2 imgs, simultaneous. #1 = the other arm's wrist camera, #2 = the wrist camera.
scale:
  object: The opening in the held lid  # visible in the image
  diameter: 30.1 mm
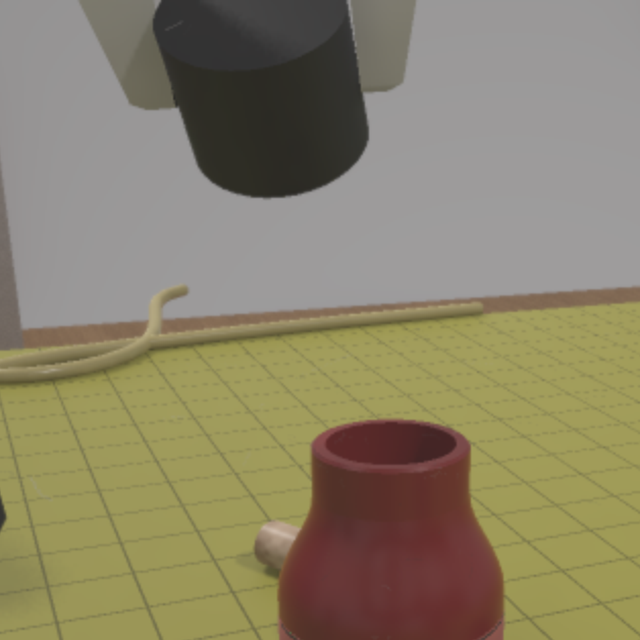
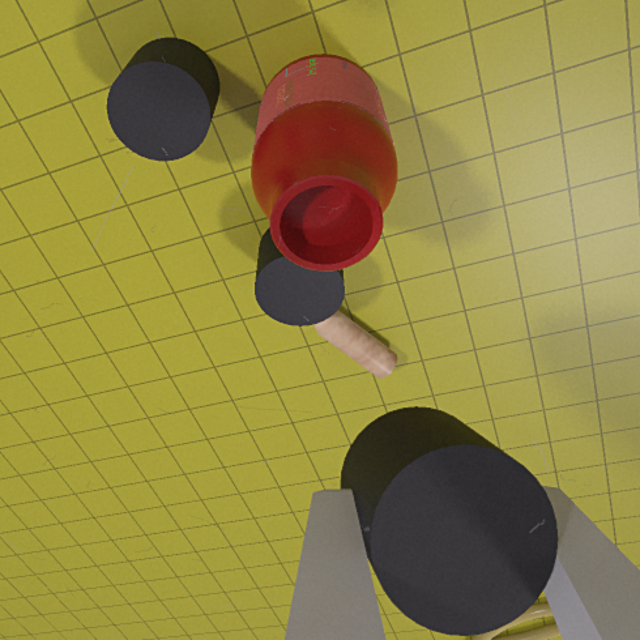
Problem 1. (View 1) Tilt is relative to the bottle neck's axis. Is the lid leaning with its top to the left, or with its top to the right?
Top to the left
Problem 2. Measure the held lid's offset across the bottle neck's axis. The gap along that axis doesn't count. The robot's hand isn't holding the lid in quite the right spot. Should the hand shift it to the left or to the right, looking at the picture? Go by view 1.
It should shift it to the right.
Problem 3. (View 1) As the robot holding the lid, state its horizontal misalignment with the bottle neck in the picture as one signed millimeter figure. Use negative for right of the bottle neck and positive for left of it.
+18 mm
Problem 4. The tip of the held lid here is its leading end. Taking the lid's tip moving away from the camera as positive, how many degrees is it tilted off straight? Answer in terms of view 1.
33.3°
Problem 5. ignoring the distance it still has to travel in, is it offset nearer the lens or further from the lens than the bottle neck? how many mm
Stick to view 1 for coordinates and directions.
further from the lens, 34 mm
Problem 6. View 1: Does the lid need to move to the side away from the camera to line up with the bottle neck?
No
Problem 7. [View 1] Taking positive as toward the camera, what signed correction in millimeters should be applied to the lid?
+34 mm
